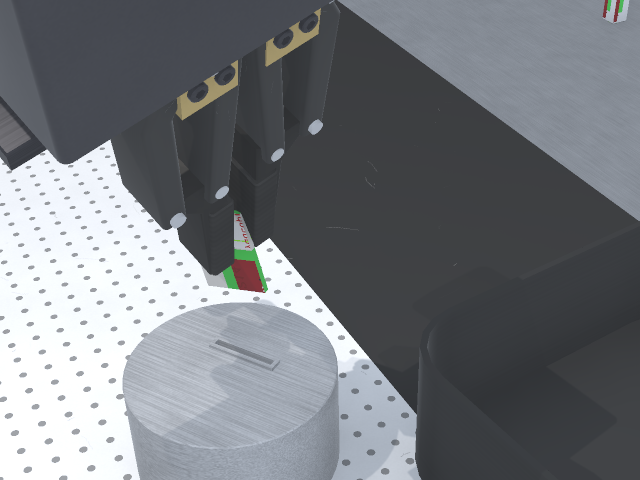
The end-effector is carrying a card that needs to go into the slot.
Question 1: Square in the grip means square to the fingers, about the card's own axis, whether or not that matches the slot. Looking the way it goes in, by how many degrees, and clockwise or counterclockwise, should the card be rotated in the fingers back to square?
It should be rotated 25° clockwise back to square.
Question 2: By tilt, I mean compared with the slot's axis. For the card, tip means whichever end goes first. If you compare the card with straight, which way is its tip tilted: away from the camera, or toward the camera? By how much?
Toward the camera, 4 degrees
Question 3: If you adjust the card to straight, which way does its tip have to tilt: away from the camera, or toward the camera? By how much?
Away from the camera, 4 degrees
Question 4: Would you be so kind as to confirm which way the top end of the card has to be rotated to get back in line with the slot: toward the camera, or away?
Toward
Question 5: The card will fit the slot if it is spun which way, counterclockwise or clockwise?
clockwise
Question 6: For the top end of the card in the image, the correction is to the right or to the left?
right
